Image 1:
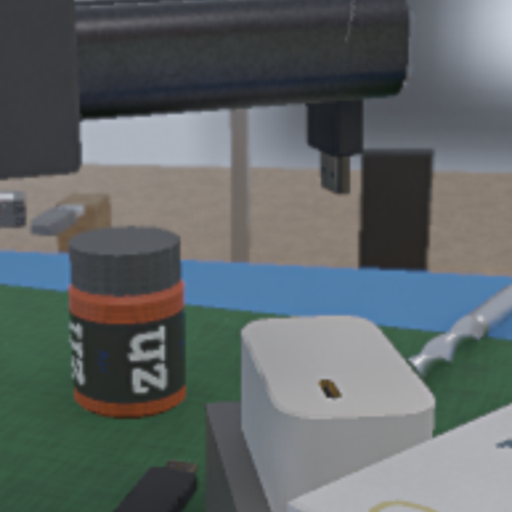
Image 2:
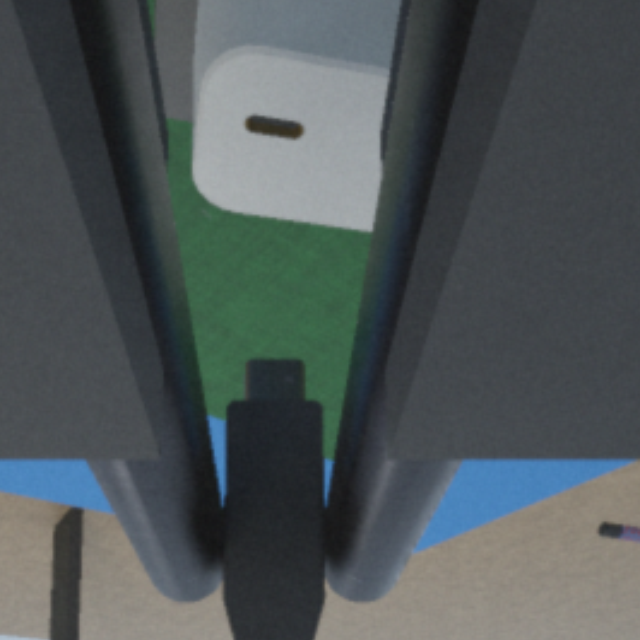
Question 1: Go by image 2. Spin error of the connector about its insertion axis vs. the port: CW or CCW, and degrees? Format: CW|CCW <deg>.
CCW 11

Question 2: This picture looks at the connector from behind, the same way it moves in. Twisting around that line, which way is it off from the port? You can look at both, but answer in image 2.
Counterclockwise.

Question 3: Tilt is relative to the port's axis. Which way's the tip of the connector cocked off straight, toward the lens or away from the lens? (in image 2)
Away
